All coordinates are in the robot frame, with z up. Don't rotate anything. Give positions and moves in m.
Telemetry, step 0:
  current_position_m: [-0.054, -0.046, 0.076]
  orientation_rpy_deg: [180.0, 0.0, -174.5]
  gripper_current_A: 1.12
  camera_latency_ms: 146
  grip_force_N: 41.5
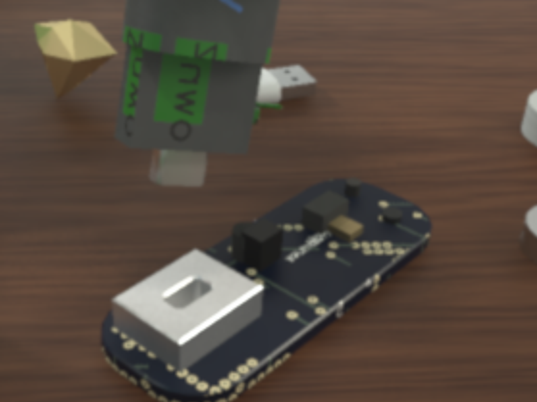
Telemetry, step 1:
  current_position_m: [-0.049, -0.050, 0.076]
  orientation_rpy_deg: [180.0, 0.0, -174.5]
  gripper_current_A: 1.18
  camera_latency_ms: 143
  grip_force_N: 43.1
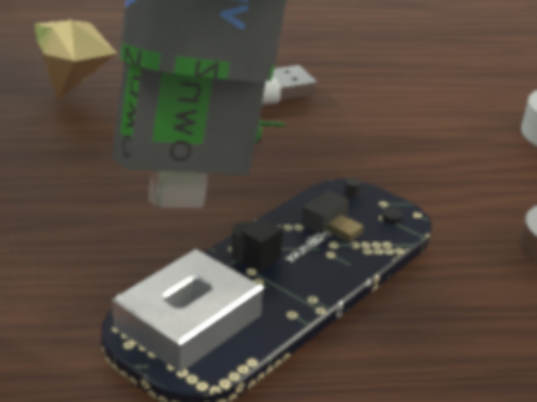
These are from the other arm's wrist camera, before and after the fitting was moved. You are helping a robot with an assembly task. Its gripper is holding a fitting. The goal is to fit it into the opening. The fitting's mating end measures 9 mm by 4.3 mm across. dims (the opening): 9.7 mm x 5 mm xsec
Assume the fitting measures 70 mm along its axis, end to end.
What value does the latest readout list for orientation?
[180.0, 0.0, -174.5]

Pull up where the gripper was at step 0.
[-0.054, -0.046, 0.076]

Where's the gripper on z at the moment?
0.076

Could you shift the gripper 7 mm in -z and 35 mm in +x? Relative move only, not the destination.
[0.035, 0.000, -0.007]
